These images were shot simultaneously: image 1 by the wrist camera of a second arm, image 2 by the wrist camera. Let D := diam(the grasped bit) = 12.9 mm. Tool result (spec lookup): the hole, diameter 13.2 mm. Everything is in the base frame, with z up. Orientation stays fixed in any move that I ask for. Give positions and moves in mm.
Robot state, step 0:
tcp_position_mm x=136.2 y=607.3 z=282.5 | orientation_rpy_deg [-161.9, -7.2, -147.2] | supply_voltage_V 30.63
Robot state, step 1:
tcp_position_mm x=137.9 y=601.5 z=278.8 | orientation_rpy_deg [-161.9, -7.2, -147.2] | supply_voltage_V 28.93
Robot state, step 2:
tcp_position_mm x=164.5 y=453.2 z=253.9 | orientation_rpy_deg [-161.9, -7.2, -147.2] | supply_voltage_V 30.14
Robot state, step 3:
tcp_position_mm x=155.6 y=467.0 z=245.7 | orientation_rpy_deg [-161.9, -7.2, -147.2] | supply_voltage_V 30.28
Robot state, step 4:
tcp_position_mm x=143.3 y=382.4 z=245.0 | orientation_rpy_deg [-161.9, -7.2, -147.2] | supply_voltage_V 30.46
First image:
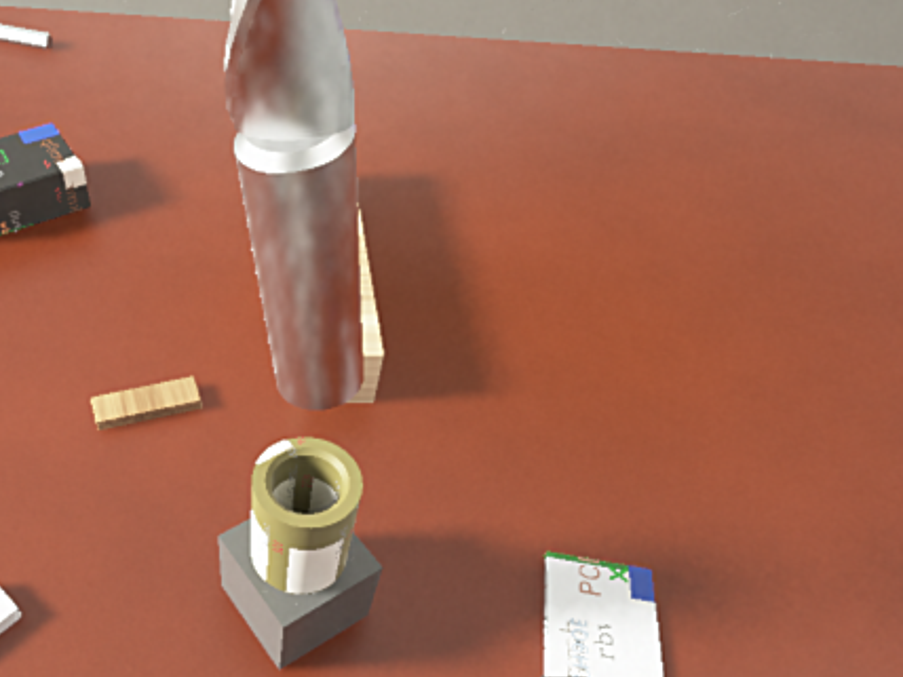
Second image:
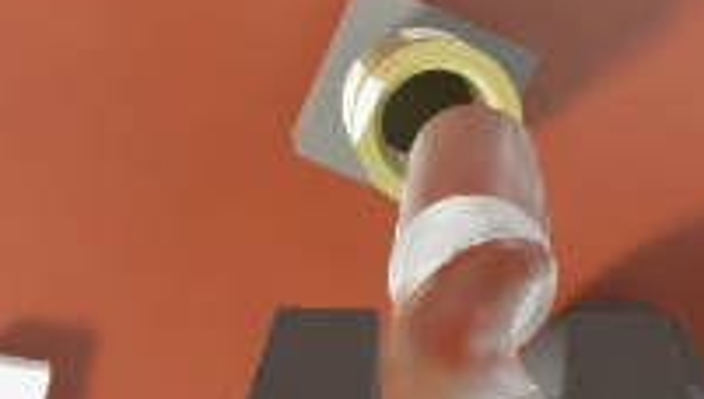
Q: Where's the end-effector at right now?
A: x=143.3 y=382.4 z=245.0
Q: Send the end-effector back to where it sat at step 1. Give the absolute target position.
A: x=137.9 y=601.5 z=278.8
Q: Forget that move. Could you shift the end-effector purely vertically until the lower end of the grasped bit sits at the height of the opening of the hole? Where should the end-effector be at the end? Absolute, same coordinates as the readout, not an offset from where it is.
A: x=143.3 y=382.4 z=217.9
